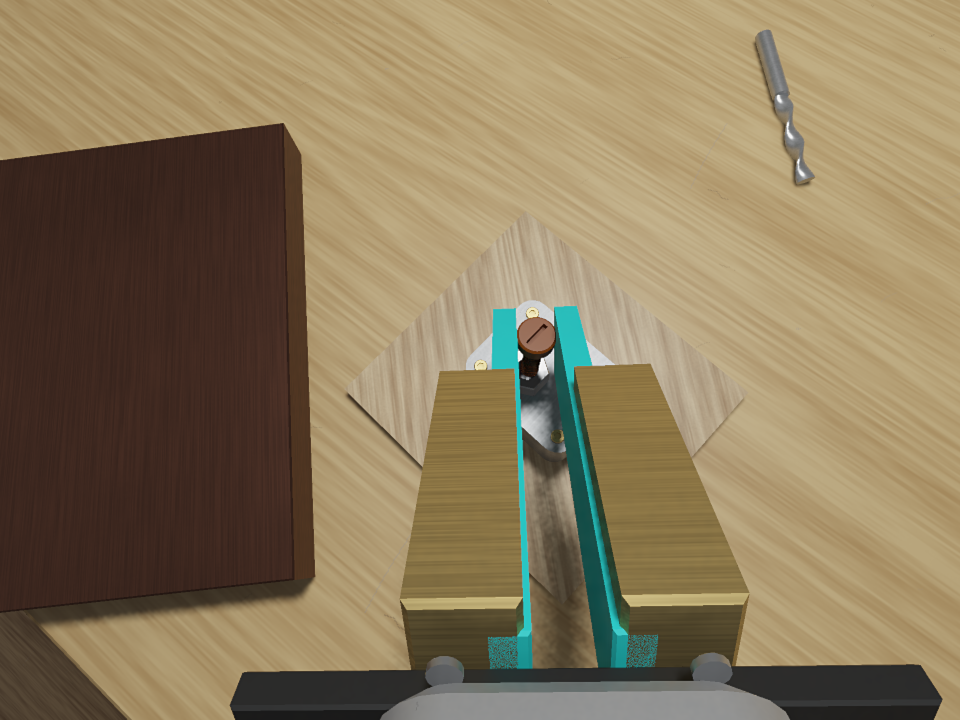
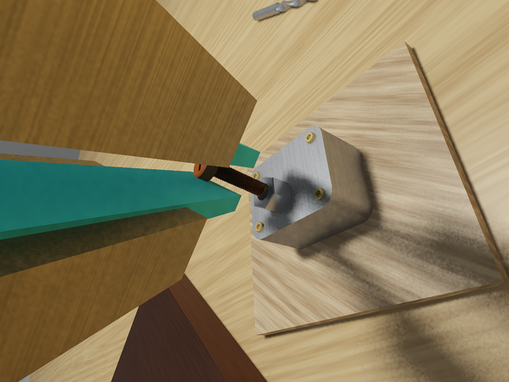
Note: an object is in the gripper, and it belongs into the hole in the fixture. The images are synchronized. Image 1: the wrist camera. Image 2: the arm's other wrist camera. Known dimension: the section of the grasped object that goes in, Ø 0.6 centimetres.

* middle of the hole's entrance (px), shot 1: (527,368)
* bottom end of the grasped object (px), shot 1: (529,368)
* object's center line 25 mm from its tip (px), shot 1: (536,338)
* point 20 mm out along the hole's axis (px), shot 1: (527,350)
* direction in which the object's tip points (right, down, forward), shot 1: [0.00, 0.36, 0.93]
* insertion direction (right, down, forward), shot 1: [0.06, 0.28, 0.96]
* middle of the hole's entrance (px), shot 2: (262,191)
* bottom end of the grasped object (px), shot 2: (261,189)
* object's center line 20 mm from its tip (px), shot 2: (219,170)
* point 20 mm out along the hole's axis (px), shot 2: (221,177)
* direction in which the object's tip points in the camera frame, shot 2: [0.79, 0.35, 0.49]
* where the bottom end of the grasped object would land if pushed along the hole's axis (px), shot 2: (264,190)
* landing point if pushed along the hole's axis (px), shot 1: (529,369)

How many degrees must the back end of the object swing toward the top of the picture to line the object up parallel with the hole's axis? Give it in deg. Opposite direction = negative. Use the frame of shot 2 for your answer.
-4

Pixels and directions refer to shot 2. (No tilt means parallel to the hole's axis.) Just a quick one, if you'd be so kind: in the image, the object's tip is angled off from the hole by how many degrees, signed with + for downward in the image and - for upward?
+4°

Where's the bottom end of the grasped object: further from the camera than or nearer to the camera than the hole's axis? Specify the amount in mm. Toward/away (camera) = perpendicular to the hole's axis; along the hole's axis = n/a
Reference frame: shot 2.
nearer, 1 mm
